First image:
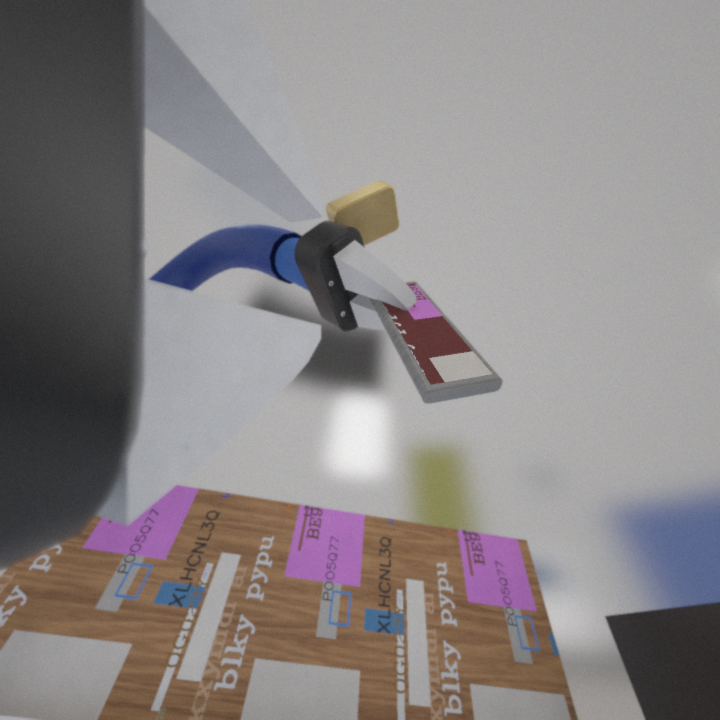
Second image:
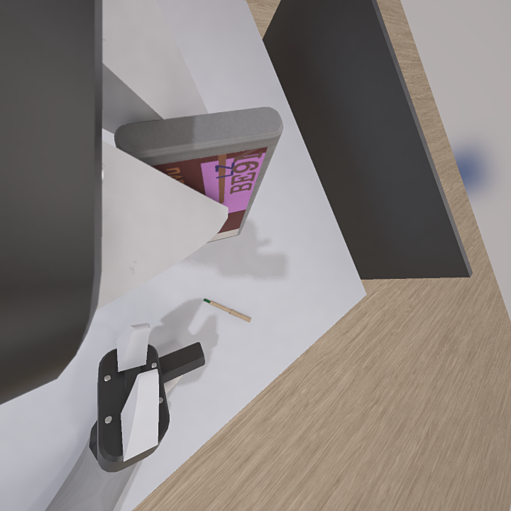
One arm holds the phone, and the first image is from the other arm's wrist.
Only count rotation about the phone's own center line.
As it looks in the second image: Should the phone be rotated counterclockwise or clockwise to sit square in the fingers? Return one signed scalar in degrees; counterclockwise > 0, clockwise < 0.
-16
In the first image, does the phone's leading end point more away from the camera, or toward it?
toward
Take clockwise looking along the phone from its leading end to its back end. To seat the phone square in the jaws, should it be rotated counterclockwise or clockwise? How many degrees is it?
16° counterclockwise
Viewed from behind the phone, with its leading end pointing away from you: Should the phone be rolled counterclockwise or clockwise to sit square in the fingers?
clockwise
